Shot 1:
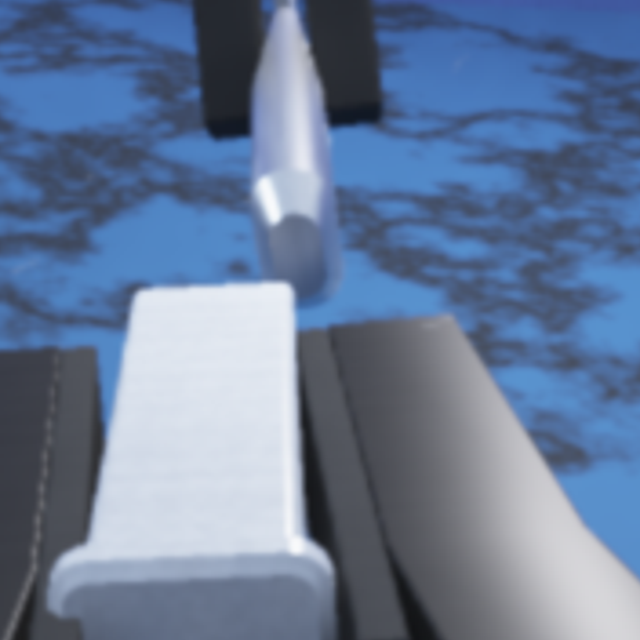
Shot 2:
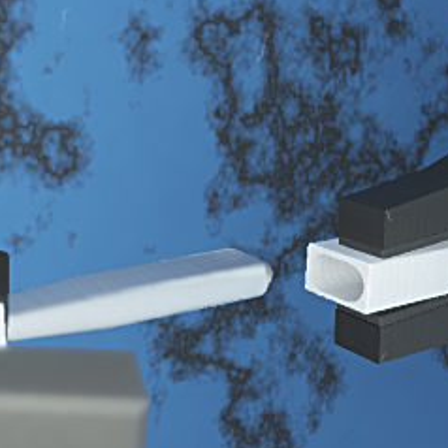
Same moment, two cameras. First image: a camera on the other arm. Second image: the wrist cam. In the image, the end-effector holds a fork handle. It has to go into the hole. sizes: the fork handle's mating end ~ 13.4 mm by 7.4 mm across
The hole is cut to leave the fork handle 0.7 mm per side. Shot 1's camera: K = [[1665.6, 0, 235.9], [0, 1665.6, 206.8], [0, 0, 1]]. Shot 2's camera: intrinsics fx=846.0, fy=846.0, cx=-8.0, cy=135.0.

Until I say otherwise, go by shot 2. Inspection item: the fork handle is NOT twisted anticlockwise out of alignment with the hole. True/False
True

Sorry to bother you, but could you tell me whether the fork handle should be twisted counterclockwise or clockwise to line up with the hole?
Counterclockwise

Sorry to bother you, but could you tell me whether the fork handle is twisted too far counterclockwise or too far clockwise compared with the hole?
Clockwise

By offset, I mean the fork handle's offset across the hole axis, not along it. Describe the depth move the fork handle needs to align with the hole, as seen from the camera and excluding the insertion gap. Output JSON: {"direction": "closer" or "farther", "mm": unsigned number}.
{"direction": "farther", "mm": 3.4}

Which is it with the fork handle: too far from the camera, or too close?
Too close to the camera, 3.4 mm.

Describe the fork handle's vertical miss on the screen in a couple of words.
Too far up

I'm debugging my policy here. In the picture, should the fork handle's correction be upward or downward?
Downward

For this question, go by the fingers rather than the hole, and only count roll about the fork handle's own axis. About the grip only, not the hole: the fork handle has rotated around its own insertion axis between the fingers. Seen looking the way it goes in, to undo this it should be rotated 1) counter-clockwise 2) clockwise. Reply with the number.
1

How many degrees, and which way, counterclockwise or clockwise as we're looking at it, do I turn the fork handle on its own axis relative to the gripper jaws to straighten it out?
3 degrees counterclockwise
